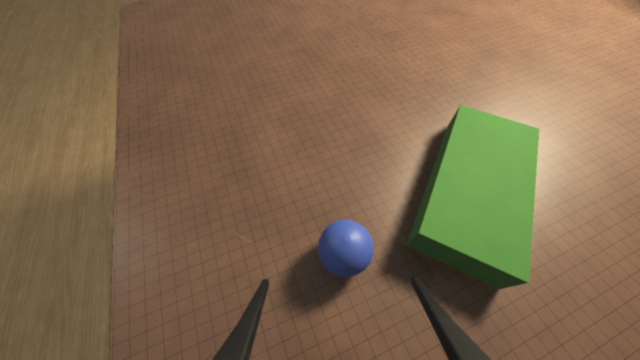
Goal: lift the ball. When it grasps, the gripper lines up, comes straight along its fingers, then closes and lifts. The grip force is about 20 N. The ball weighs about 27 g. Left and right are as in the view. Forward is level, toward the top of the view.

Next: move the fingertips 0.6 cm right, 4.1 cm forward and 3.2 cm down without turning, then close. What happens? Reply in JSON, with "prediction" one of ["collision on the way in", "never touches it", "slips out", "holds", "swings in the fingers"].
{"prediction": "slips out"}

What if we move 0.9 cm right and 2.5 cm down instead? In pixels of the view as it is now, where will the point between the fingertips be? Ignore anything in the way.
(352, 287)

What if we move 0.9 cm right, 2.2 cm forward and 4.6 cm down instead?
(346, 260)

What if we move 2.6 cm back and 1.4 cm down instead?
(340, 336)

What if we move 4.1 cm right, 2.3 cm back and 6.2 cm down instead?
(392, 330)

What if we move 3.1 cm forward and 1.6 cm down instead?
(336, 237)

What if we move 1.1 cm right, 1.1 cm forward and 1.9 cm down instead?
(354, 267)

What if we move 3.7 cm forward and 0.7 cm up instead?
(338, 214)

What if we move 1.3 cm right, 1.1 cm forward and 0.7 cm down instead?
(359, 264)
